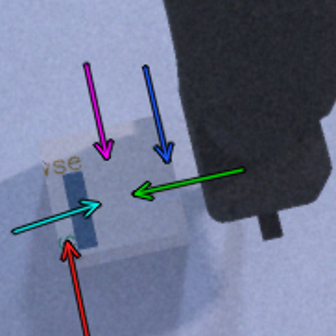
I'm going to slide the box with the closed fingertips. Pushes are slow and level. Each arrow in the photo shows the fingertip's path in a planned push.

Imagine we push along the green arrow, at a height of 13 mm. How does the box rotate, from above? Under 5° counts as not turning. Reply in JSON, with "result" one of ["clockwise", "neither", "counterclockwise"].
{"result": "neither"}
